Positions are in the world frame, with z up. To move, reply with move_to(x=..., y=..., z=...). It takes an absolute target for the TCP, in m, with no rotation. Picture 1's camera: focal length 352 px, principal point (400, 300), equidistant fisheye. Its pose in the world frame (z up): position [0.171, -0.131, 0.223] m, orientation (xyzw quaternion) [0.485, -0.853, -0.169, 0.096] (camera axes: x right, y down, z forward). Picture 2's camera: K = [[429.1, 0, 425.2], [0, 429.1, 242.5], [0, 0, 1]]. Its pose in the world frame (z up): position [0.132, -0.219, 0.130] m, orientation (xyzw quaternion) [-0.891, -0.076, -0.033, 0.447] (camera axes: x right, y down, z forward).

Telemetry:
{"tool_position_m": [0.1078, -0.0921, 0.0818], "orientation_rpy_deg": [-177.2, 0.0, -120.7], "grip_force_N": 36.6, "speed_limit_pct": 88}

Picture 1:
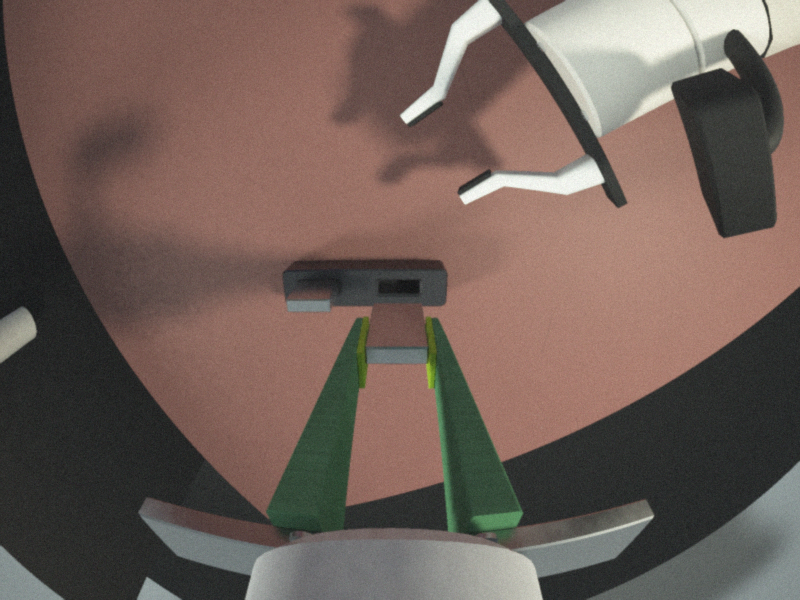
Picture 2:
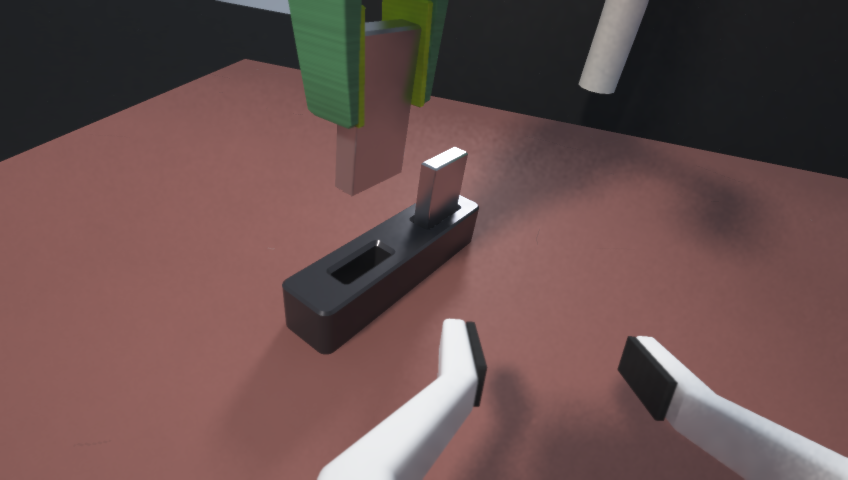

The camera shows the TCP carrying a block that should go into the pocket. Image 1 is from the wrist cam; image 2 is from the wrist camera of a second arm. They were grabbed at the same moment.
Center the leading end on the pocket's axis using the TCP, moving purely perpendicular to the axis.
move_to(x=0.1067, y=-0.0920, z=0.0818)
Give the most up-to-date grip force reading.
36.6 N
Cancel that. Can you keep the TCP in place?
move_to(x=0.1078, y=-0.0921, z=0.0818)
